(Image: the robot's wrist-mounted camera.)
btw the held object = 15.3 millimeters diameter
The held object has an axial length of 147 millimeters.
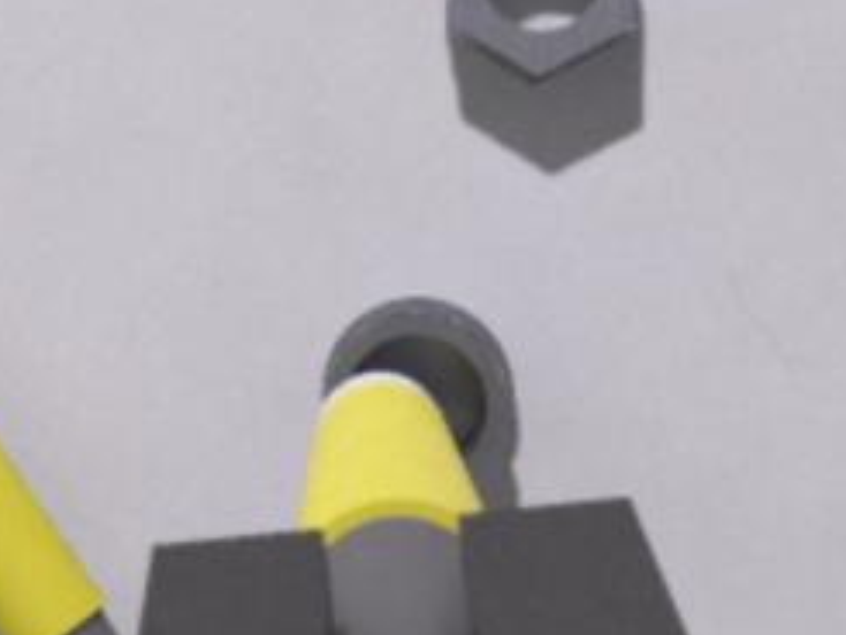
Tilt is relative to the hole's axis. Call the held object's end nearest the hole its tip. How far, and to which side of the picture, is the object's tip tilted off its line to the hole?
2.0° to the left
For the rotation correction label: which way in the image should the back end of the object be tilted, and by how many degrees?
Left, 2.0°
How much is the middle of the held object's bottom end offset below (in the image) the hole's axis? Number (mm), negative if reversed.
3.3
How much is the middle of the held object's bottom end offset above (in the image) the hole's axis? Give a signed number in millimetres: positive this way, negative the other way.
-3.3
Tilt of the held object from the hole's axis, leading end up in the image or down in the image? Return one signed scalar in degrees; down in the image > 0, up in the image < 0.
-2.3
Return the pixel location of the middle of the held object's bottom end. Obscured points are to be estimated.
[380, 437]
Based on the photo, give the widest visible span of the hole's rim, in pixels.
146
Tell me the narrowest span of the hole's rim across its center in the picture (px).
142
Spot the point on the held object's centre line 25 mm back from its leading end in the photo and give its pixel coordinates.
[383, 461]
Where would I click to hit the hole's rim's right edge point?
[487, 406]
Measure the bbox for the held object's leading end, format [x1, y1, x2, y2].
[324, 380, 436, 493]
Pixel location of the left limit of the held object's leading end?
[324, 437]
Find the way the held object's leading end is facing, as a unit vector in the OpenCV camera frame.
[0.06, 0.09, 0.99]
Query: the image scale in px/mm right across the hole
8.3
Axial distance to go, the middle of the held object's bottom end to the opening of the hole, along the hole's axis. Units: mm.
Hard to tell when looking along the axis: roughly 1 to 28 mm. A look from the side would settle it.
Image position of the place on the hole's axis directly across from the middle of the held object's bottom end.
[415, 409]
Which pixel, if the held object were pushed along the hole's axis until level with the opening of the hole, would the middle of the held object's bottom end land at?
[381, 434]
